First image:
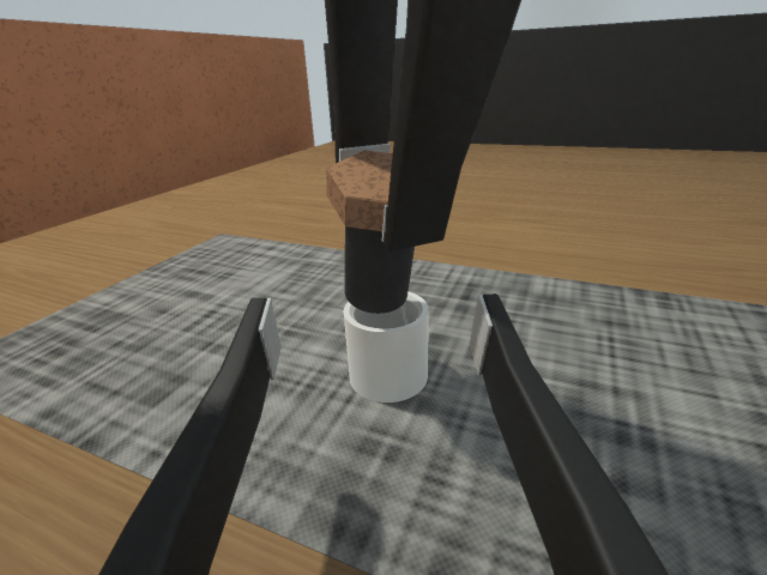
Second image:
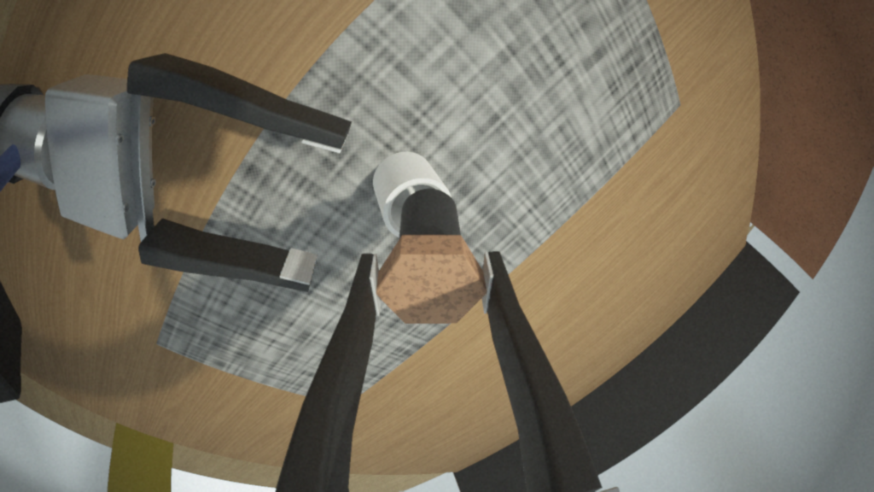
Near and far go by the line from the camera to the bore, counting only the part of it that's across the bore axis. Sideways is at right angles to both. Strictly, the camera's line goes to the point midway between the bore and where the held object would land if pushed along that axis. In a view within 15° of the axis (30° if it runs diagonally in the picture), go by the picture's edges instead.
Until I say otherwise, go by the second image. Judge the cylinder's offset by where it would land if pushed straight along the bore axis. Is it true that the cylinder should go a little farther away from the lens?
Yes
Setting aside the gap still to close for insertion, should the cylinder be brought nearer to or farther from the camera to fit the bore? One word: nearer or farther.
farther
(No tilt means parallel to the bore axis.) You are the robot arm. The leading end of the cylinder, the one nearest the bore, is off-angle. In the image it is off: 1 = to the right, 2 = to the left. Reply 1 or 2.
1
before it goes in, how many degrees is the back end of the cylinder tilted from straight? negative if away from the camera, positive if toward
+6°
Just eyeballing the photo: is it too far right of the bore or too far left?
It's too far right.
